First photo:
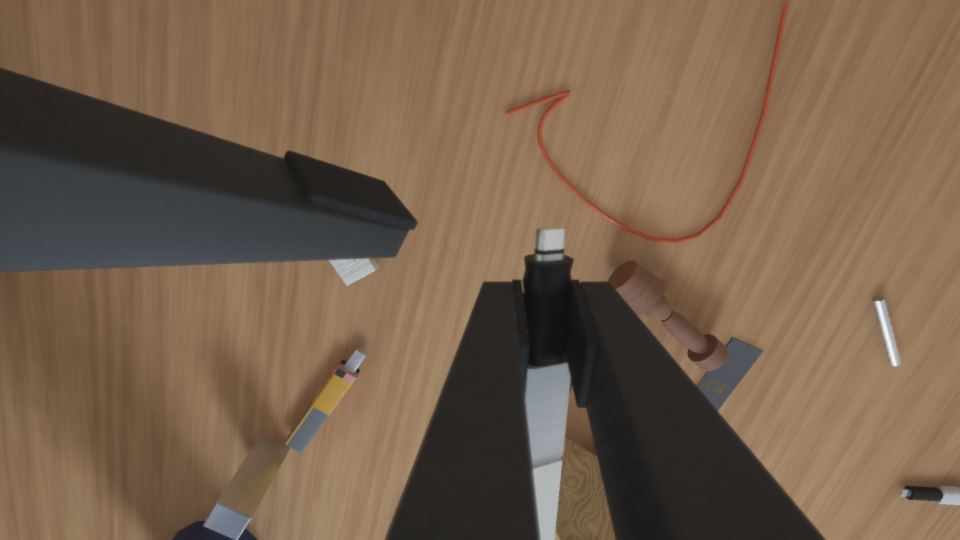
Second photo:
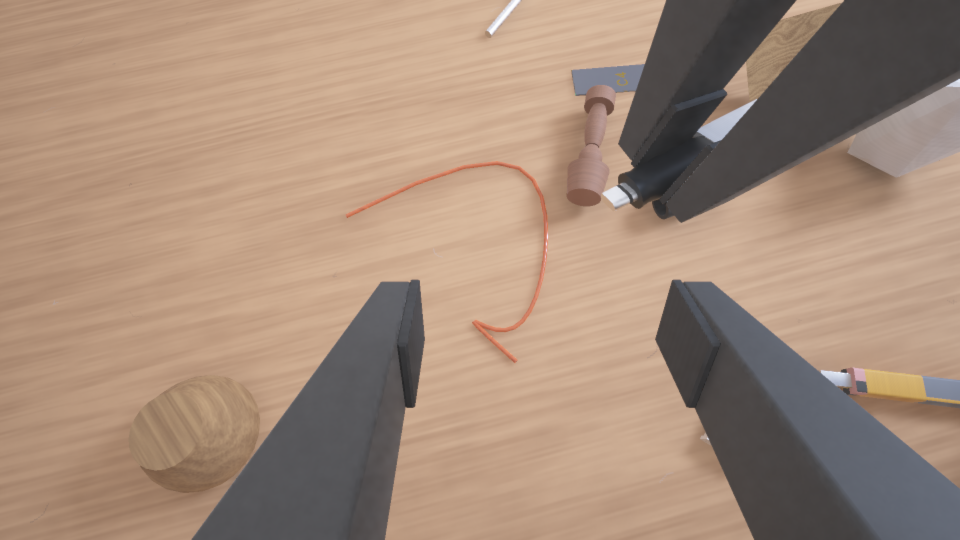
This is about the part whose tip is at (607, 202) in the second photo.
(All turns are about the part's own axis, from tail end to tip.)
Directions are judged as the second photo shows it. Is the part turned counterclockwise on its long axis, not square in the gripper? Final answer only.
Yes
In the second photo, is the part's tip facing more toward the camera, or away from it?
Toward
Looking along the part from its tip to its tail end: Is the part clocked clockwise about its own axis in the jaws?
No
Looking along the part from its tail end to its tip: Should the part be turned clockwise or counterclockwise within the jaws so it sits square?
Counterclockwise
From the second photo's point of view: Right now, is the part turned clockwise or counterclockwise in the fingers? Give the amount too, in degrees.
23.2° counterclockwise
